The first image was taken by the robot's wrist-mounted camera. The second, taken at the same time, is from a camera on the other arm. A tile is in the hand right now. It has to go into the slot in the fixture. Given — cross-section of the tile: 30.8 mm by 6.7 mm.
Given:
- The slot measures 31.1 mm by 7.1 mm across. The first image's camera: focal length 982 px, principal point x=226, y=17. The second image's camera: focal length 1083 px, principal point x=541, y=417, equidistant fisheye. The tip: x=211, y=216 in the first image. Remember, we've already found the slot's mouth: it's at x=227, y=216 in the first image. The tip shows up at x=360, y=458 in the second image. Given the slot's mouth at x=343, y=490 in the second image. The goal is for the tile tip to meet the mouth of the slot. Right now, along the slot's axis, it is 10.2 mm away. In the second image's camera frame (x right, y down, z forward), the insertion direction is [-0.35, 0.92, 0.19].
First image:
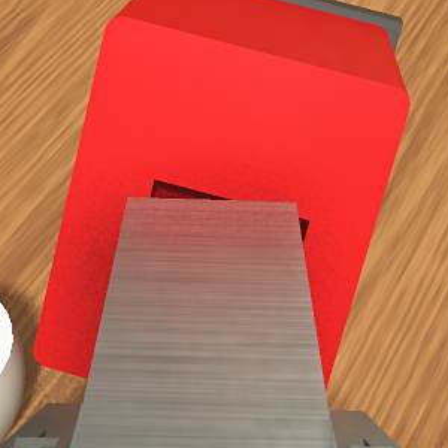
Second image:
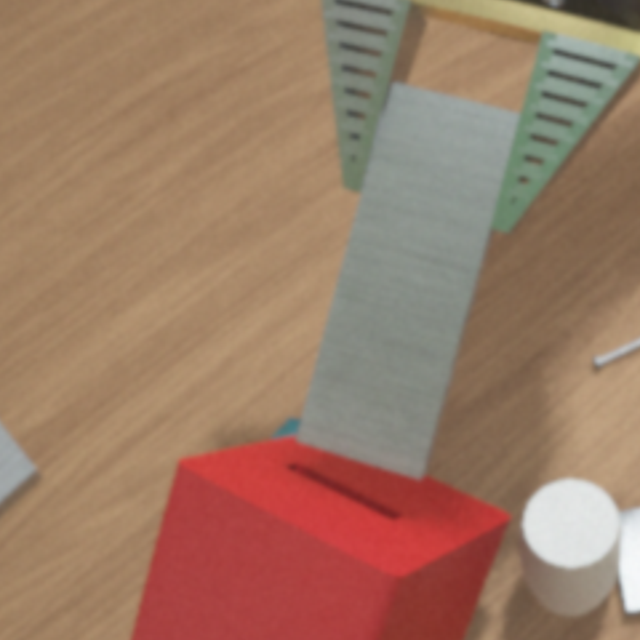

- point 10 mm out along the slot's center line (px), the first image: x=222, y=237
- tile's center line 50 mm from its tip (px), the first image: x=206, y=387
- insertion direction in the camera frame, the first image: [0.09, -0.20, 0.98]
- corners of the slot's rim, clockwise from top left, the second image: x=283, y=466, x=298, y=462, x=405, y=515, x=392, y=520
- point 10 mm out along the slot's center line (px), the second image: x=356, y=452
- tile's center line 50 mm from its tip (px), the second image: x=416, y=250
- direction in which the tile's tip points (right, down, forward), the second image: [-0.27, 0.96, 0.12]
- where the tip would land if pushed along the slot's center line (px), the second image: x=347, y=498
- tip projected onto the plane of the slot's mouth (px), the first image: x=216, y=195

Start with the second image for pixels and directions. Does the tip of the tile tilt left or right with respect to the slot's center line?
right

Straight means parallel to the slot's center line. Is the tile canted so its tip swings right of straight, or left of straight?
Right

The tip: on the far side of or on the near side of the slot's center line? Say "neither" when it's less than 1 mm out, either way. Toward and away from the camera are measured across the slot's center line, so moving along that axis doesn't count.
near side

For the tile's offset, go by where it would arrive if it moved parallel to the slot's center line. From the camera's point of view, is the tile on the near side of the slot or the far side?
The near side.

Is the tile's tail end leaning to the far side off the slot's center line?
yes

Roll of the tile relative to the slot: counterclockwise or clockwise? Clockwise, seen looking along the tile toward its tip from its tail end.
counterclockwise
